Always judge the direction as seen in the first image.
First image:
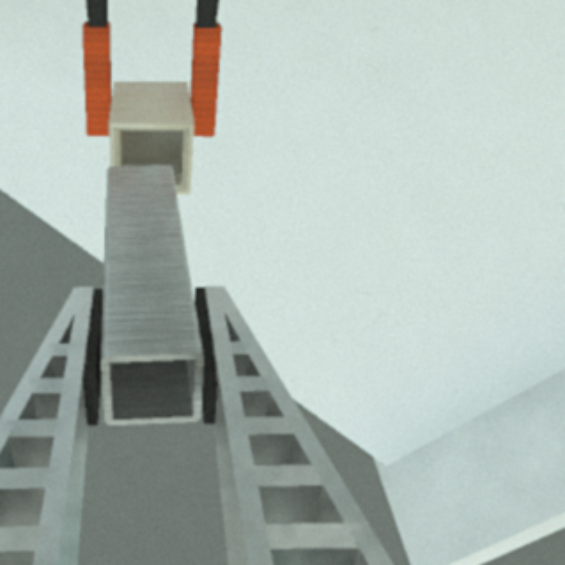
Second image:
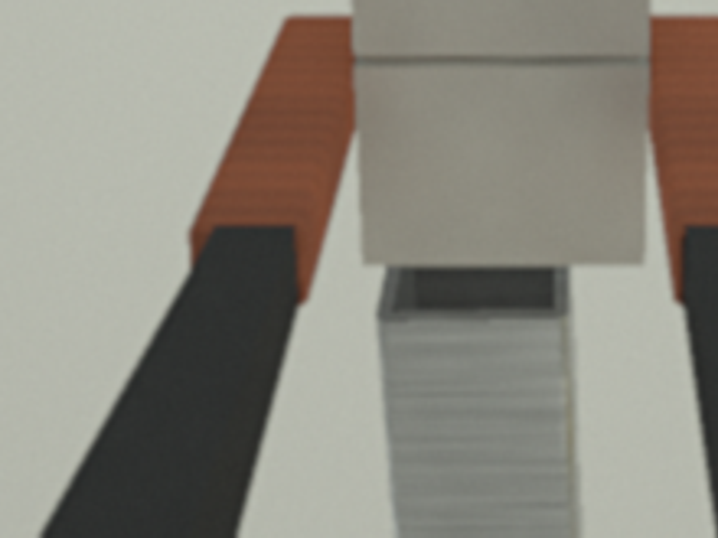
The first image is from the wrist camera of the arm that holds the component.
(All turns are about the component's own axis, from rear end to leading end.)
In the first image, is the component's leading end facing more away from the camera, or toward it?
away
